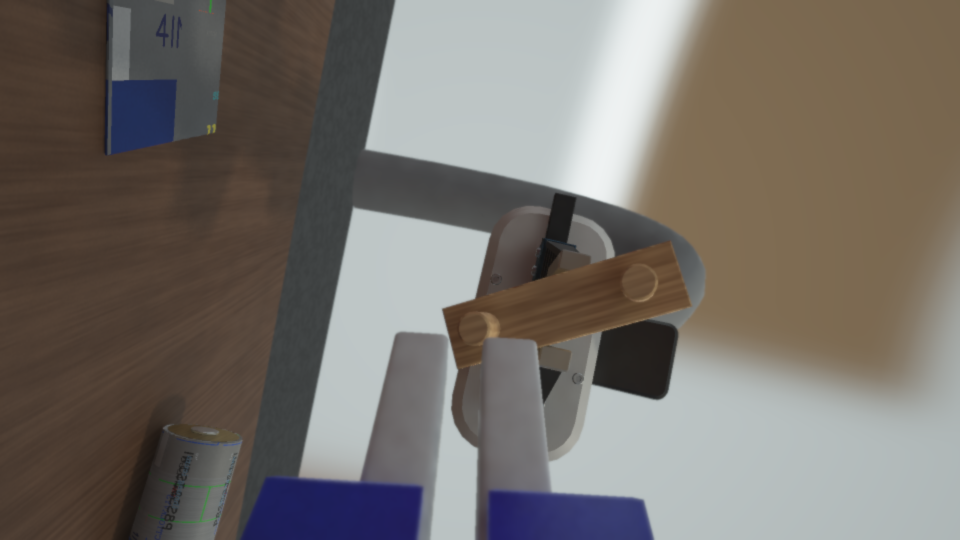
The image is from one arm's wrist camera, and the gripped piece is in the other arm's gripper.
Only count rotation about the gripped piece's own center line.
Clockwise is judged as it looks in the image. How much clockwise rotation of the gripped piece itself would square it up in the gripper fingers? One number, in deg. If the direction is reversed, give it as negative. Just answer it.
+26.8

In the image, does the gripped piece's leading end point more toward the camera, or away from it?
Toward

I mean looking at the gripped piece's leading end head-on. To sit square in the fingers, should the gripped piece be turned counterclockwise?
No
